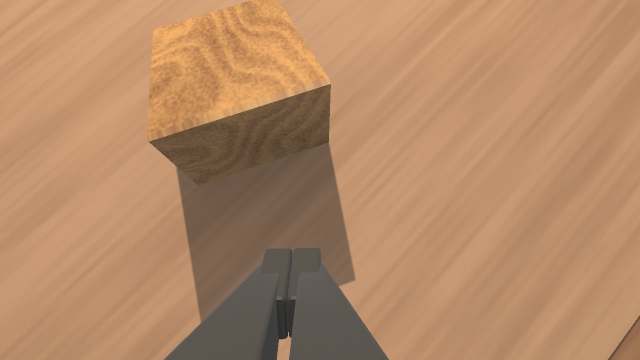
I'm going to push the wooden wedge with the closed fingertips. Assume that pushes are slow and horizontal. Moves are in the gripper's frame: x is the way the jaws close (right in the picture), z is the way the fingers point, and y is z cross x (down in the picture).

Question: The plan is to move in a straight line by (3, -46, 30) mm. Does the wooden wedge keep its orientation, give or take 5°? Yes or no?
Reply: No

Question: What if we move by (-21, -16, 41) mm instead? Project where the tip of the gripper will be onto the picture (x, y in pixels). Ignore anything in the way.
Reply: (239, 169)
